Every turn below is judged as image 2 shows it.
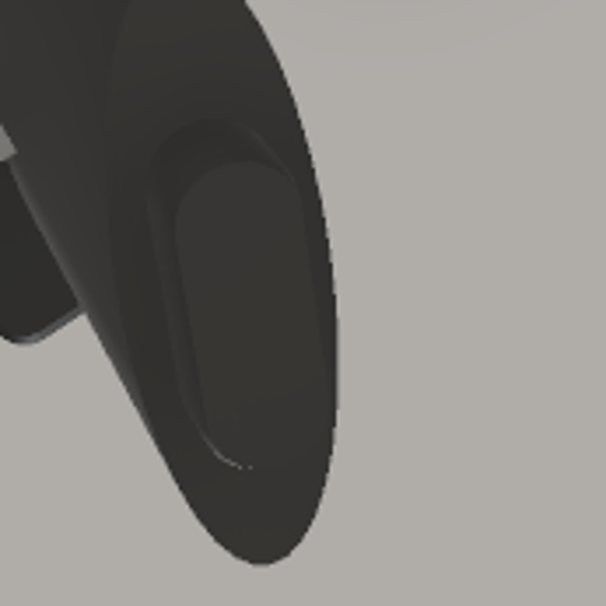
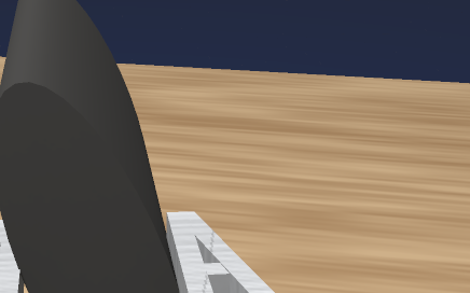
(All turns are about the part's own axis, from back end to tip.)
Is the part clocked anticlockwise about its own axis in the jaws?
yes
